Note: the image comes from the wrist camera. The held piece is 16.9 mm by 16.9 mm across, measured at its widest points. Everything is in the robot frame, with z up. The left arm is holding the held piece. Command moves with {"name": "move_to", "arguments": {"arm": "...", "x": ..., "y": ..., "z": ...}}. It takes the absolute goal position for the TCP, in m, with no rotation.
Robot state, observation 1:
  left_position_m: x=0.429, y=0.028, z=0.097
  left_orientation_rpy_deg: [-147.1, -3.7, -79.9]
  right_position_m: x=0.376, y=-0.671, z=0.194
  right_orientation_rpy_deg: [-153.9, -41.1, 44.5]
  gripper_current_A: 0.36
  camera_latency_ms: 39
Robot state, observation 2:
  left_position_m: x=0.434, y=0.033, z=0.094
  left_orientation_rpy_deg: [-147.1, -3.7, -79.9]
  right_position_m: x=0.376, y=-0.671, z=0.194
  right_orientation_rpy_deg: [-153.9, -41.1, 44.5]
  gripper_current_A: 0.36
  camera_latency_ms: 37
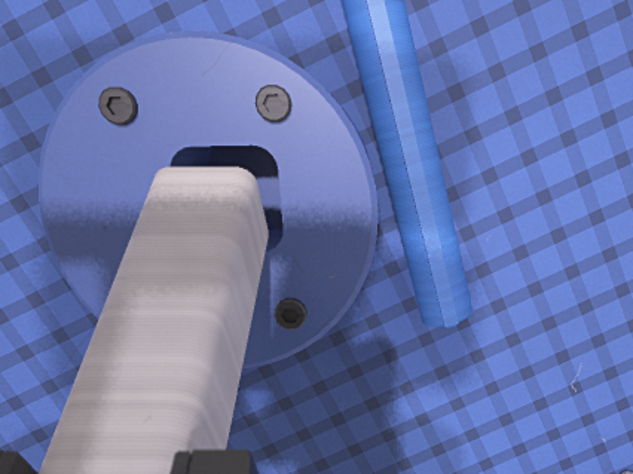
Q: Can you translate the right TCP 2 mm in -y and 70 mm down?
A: {"name": "move_to", "arguments": {"arm": "right", "x": 0.376, "y": -0.673, "z": 0.124}}

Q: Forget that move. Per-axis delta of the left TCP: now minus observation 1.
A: x=0.005, y=0.005, z=-0.003
